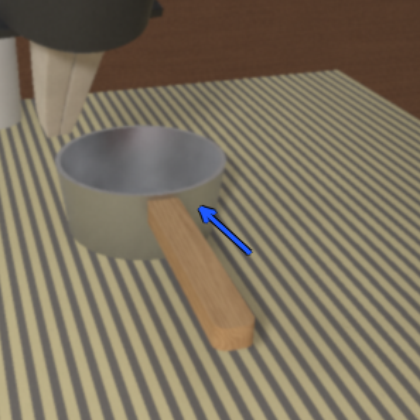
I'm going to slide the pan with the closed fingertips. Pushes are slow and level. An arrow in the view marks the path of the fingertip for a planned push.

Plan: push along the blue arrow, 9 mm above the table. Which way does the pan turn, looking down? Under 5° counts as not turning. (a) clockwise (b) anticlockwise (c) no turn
b
